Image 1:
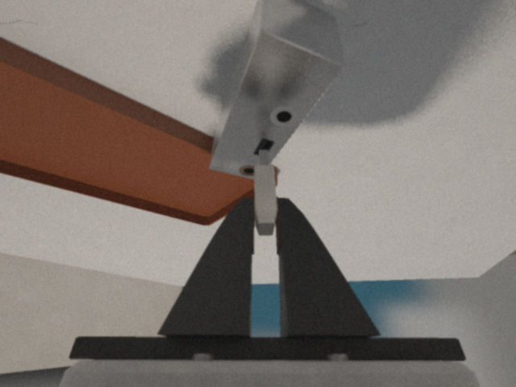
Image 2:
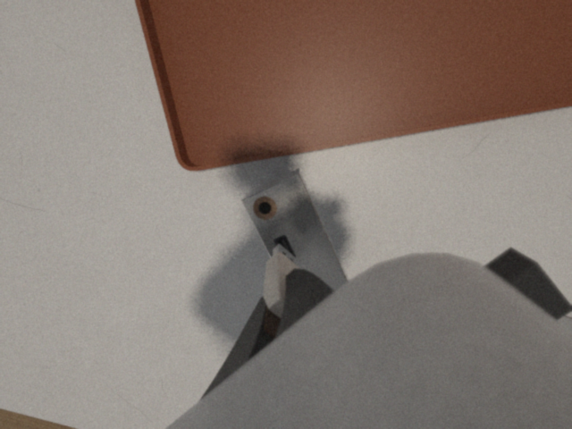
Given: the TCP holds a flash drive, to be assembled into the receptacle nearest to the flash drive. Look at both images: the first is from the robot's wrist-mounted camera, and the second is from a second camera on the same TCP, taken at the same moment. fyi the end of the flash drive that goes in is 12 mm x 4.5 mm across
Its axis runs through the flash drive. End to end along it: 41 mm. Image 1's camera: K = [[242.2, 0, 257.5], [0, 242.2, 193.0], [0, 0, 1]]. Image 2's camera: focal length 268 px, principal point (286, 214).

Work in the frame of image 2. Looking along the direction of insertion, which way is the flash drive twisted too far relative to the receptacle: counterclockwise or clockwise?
counterclockwise

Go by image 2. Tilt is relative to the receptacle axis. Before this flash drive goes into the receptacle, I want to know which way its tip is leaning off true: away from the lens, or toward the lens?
Toward the lens

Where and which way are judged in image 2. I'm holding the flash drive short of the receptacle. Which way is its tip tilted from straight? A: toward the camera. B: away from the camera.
A

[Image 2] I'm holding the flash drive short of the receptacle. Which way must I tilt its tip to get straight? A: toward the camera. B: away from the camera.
B

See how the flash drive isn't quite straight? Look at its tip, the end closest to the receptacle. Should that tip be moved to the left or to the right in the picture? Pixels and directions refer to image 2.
Right

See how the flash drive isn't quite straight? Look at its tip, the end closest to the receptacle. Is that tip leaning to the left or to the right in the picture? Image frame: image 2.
Left
